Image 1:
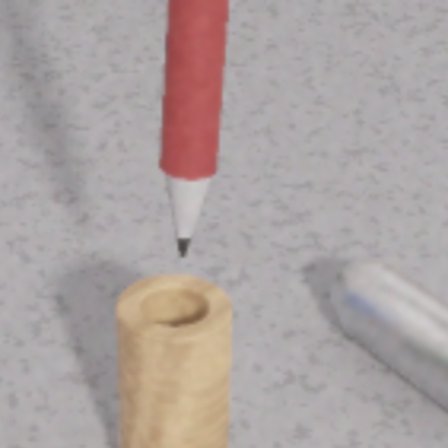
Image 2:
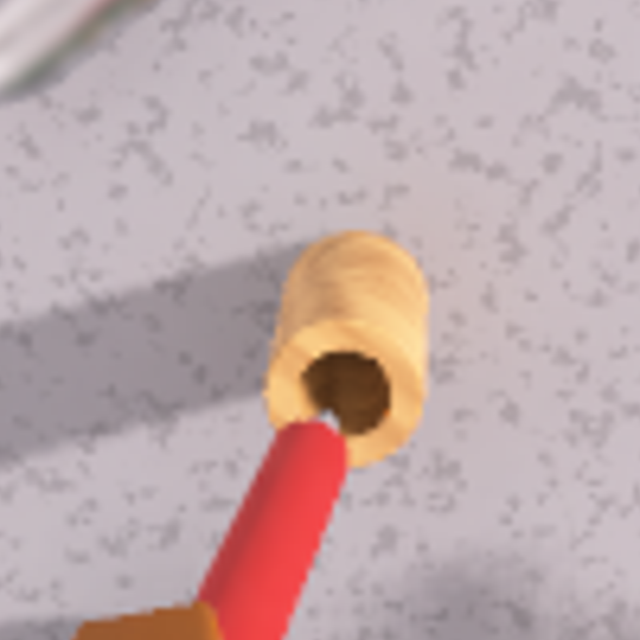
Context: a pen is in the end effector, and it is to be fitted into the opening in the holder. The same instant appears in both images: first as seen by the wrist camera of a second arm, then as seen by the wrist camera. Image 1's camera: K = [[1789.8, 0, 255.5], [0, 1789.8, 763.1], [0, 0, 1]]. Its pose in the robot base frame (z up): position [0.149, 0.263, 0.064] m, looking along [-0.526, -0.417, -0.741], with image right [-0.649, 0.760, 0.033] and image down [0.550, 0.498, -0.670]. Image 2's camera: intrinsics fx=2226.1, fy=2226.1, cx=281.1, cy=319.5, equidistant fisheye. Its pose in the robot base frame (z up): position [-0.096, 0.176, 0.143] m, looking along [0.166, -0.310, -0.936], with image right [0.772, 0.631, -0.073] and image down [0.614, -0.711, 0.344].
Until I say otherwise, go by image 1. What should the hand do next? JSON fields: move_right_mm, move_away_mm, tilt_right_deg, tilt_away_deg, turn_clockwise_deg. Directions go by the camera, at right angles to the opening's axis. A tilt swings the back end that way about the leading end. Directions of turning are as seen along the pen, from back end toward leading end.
{"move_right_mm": -1.4, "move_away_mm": -1.3, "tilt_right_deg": -3, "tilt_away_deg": -5, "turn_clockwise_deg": 0}
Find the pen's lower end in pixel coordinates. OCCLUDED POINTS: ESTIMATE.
(182, 256)
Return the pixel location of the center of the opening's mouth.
(174, 305)
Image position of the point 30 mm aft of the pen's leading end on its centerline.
(194, 73)
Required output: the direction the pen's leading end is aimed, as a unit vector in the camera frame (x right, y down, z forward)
[-0.09, 0.73, 0.68]
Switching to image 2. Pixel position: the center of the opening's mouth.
(343, 395)
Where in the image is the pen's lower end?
(328, 412)
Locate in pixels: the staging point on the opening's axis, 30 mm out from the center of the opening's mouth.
(330, 500)
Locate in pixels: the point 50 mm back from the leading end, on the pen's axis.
(254, 584)
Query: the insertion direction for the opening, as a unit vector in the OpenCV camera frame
[0.07, -0.34, 0.94]
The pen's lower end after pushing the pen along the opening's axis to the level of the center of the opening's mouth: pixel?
(332, 385)
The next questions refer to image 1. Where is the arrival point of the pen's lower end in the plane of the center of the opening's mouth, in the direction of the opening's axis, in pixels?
(182, 301)
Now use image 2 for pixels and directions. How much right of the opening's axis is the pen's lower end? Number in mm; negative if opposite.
-1.5
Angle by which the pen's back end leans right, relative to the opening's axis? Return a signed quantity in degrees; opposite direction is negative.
-5.5
